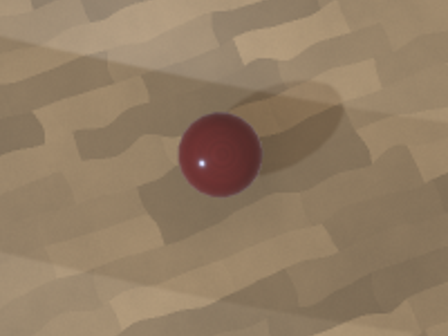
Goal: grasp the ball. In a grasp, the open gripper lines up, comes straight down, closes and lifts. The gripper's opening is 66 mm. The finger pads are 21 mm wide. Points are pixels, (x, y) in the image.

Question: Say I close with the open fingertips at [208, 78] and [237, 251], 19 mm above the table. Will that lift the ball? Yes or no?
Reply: Yes
